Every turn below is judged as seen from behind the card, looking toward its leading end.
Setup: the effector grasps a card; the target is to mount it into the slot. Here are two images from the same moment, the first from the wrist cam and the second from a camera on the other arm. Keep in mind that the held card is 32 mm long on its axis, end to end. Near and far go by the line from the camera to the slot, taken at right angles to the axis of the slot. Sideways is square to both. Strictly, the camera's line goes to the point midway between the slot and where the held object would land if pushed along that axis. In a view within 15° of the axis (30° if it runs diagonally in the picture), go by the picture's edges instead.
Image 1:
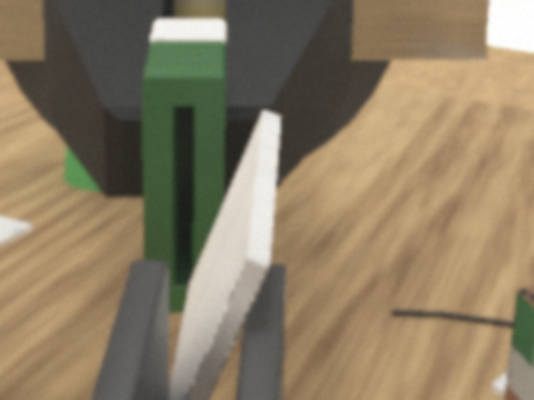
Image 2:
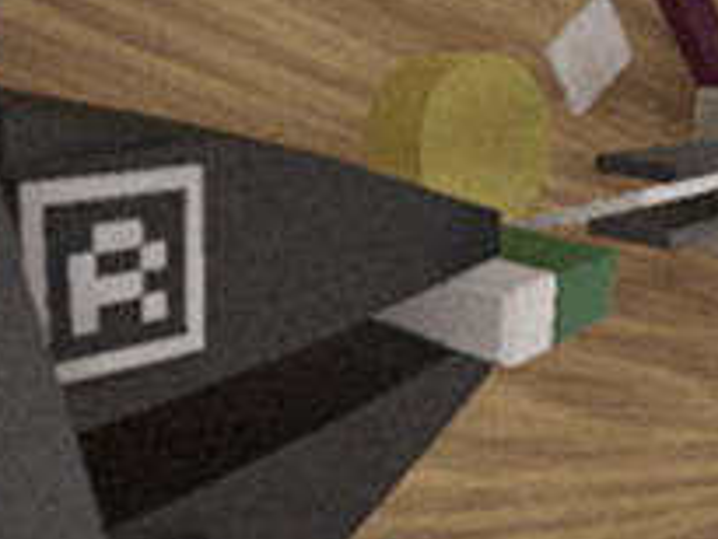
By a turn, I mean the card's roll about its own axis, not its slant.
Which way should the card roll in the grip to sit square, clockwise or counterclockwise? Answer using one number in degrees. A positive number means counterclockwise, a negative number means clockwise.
21
